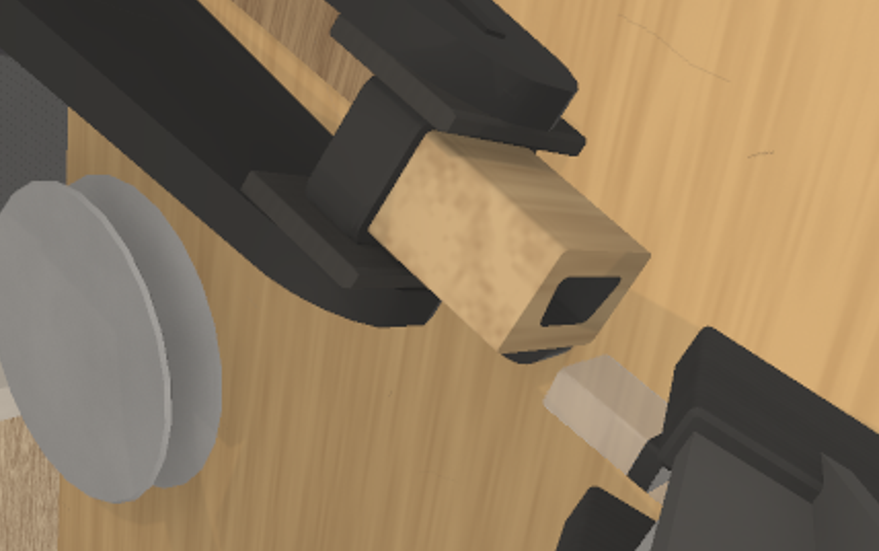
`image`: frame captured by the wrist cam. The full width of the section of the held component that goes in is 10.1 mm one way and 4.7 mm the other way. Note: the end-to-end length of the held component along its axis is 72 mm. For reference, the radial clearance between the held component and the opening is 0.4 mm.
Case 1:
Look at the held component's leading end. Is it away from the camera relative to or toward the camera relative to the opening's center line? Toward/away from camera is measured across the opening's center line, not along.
Away

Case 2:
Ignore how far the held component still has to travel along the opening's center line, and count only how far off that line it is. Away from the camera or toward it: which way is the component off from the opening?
away

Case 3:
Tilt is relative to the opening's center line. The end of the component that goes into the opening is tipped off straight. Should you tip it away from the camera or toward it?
away

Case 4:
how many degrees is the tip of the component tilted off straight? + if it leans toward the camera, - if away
+4.2°

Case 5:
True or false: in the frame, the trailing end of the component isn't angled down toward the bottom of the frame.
True

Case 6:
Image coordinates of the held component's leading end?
[572, 379]

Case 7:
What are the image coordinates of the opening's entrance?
[578, 300]

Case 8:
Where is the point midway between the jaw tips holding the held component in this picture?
[751, 500]

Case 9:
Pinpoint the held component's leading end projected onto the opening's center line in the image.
[599, 319]

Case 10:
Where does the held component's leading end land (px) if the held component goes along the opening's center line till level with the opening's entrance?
[552, 361]

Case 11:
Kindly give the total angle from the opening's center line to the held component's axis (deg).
4.9°
